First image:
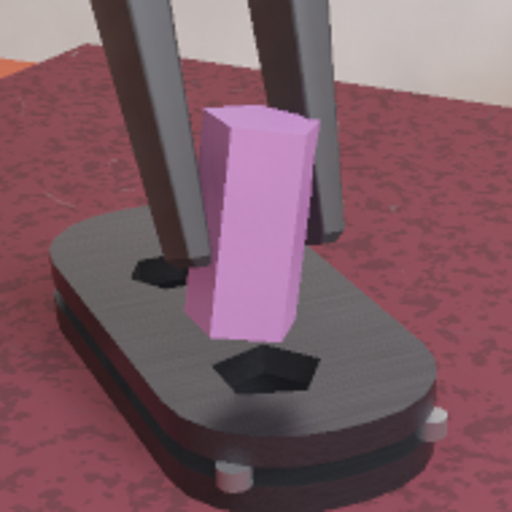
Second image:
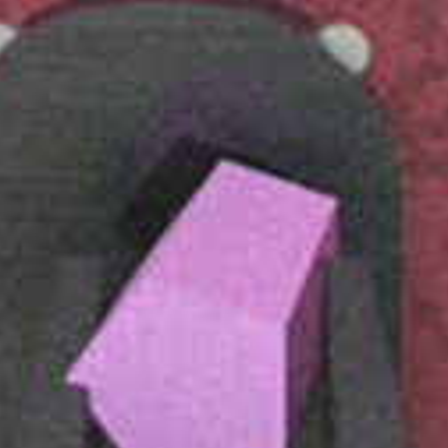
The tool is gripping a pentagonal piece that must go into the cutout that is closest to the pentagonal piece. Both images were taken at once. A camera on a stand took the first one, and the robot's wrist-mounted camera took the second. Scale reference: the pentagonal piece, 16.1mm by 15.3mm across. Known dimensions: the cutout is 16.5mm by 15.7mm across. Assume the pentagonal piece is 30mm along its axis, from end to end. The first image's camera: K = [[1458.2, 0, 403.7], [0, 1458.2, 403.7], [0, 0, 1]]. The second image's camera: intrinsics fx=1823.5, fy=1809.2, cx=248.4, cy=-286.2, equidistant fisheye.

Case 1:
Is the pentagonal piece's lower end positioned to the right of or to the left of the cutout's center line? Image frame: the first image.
Left
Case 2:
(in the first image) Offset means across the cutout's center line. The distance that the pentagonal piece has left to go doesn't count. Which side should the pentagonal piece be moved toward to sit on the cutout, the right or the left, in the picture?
right
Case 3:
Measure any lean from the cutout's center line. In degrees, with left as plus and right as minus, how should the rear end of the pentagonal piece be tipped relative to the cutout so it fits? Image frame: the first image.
+8°
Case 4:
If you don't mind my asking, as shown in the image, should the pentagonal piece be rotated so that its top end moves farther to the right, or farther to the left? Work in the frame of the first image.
Its top end should move 8° farther to the left.
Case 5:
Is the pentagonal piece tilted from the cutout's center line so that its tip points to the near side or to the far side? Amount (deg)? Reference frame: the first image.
5° to the near side
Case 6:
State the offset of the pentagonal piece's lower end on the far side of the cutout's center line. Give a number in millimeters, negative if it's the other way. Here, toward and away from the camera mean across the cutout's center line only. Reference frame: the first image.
-1.6
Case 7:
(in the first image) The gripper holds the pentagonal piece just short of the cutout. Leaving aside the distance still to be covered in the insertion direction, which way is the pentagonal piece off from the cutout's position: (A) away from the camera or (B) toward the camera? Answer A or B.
B
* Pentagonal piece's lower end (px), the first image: [241, 322]
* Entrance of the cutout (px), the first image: [268, 370]
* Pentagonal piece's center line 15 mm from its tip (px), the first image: [252, 222]
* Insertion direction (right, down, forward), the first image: [-0.02, 0.87, 0.49]
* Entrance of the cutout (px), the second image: [209, 224]
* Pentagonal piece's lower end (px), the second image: [254, 251]
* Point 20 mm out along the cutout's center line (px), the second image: [204, 295]
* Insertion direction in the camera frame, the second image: [0.00, -0.01, 1.00]
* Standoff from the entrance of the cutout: 8.8 mm
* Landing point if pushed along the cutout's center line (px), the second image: [254, 222]
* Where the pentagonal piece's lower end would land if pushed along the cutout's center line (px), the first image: [244, 376]
